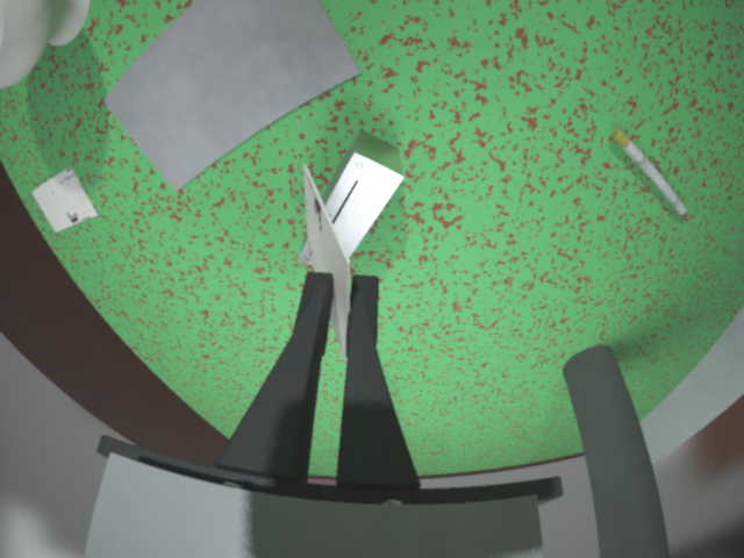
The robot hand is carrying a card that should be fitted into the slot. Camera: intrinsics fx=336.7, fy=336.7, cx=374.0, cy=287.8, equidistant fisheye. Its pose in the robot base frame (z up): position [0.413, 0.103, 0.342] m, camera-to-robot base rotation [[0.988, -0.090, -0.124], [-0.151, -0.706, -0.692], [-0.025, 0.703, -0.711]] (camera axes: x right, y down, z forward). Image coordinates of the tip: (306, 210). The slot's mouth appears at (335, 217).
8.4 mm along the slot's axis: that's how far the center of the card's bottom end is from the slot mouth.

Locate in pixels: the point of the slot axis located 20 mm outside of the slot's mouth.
(331, 238)
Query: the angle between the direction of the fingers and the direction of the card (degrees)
21°
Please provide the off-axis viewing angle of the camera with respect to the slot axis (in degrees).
34°
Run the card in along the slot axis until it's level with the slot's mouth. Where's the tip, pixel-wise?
(309, 203)
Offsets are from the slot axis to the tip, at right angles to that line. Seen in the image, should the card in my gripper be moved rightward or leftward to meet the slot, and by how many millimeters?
Rightward, 16.8 mm
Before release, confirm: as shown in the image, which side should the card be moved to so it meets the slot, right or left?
Right
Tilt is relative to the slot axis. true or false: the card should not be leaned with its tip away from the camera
true
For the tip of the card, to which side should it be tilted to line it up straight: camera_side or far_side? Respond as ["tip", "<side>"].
["tip", "camera_side"]
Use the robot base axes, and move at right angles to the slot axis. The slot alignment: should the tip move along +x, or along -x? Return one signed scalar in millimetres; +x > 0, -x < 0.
12.7
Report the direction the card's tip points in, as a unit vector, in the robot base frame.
[-0.35, 0.01, -0.94]
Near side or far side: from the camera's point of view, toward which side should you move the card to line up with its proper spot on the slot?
Far side
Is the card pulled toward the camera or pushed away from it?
pulled
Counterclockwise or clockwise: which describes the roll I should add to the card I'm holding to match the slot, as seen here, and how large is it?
Clockwise, 25°.
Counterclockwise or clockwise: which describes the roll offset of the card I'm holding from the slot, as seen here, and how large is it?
Counterclockwise, 25°.
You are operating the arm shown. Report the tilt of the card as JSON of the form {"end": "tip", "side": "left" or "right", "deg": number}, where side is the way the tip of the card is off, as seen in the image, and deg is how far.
{"end": "tip", "side": "left", "deg": 18}
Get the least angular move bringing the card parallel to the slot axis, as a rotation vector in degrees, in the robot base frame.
[-1, -20, 0]
